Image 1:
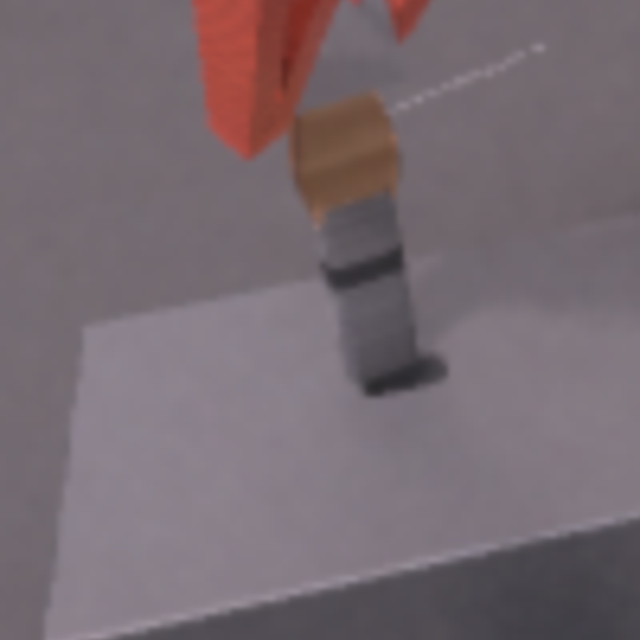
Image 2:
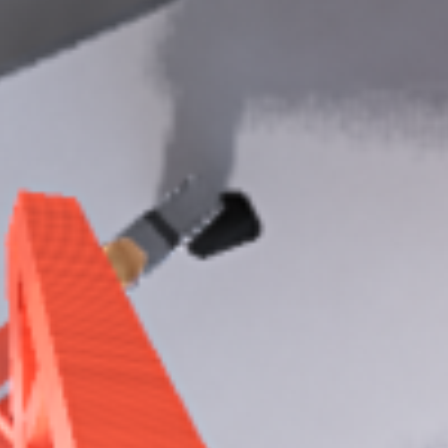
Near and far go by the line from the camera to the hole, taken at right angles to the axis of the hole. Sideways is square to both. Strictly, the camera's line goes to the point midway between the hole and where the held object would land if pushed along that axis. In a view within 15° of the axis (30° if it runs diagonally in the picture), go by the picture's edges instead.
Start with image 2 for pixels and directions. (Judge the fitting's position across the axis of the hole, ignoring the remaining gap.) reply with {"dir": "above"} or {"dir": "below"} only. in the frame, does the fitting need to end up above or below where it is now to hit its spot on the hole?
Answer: {"dir": "below"}

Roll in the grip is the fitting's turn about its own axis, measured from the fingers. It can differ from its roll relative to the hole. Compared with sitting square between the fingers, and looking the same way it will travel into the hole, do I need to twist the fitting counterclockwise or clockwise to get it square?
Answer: counterclockwise

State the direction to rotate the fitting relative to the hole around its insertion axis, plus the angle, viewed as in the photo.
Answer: clockwise, 19°

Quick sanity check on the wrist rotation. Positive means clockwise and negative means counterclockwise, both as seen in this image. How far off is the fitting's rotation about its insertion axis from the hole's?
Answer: -19°

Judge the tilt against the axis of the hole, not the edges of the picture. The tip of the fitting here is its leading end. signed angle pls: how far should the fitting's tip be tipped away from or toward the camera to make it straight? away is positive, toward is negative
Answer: -3°

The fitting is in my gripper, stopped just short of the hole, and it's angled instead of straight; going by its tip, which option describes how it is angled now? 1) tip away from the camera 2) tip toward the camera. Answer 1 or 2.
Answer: 1

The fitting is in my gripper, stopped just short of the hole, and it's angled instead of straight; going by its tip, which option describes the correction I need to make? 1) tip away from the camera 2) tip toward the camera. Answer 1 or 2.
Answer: 2

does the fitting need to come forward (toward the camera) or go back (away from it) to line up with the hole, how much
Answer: forward, 1 mm
